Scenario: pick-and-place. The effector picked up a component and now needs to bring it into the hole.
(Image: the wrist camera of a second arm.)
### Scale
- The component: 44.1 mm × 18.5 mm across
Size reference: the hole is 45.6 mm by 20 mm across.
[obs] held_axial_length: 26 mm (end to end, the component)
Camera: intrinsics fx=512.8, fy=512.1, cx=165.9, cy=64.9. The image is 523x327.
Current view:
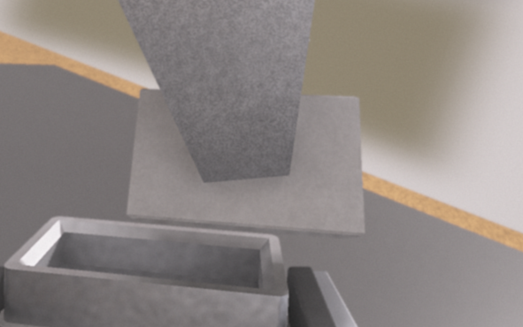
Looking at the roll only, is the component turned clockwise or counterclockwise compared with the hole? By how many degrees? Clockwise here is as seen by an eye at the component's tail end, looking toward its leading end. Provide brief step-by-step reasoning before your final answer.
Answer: Across its leading end, its midline runs from (138, 219) to (352, 237)
Matched to the hole, that would run from (137, 219) to (351, 237)
So it's rolled about 1° clockwise
Answer: clockwise, 1 degree
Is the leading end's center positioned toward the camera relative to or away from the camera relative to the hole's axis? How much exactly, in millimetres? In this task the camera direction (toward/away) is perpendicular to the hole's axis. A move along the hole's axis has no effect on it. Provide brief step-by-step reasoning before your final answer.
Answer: Leading end at (241, 228), hole at (152, 250)
Gap along the axis ≈ 6.5 mm
Pushed straight in, it lands at (240, 259)
Its miss has a component of 3.9 px toward the camera
Scale that way ≈ 2.07 px/mm
Offset = 3.9 / 2.07 = 1.9 mm
Answer: toward, 1.9 mm
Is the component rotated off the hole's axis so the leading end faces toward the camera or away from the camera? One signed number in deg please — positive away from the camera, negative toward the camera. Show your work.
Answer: If it were straight, the component would be seen about 69° from end-on
It's seen about 93° from end-on
Its tail end leans 93 - 69 = 24° away from the camera, so its leading end points toward the camera
Answer: -24
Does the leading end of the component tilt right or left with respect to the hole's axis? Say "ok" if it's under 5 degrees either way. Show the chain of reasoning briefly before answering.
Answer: Leading end at (241, 228)
10 mm back along its center line: (243, 178)
If it were straight, that would be at (243, 180)
The difference has a component of 1.3 px right
At about 4.89 px/mm, that's 1.3 / 4.89 = 0.3 mm
Its tail end leans asin(0.3 / 10) = 2° that way, so its leading end points left
Answer: ok
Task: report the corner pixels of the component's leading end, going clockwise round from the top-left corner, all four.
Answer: (129, 217), (361, 235), (344, 238), (145, 222)
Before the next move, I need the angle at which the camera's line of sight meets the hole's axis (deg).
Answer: 66 degrees
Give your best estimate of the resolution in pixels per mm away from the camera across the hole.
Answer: 2.0
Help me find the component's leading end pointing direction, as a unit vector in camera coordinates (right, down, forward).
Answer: [-0.08, 0.94, -0.33]
